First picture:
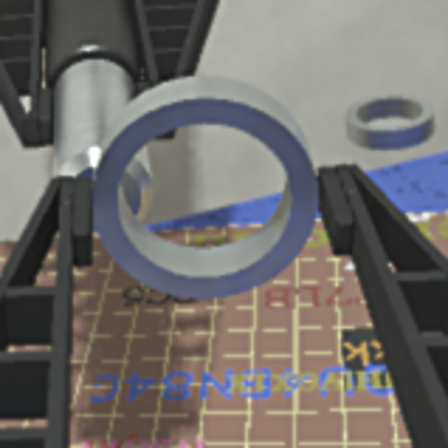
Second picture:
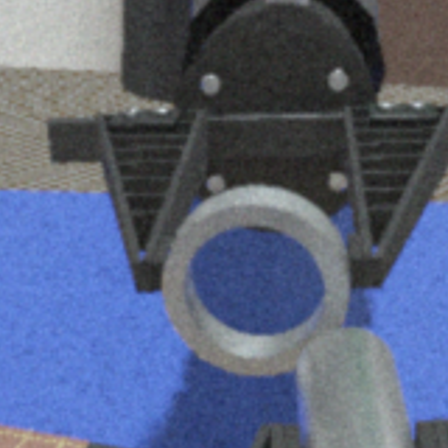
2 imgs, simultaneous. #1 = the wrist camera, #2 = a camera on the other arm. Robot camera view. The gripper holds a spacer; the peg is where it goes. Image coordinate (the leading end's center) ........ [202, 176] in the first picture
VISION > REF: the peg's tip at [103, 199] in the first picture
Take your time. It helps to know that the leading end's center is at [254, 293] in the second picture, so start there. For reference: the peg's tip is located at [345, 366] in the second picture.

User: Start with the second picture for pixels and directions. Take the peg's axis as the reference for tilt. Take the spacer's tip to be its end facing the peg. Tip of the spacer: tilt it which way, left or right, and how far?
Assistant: 6° to the right
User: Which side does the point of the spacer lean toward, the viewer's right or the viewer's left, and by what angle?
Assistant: The viewer's left, 6°
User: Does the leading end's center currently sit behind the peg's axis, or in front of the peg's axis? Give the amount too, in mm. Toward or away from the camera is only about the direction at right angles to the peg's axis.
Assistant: in front, 9 mm
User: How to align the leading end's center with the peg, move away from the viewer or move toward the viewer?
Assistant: away
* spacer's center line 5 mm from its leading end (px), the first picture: [203, 192]
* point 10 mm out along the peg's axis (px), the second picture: [341, 339]
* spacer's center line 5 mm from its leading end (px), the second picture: [257, 282]
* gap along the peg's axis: 11 mm
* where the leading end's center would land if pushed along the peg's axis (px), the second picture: [254, 322]
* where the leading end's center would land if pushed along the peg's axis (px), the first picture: [194, 145]
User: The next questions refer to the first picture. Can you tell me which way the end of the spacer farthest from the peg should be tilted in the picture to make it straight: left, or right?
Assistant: Right
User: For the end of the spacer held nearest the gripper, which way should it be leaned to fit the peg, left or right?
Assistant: right
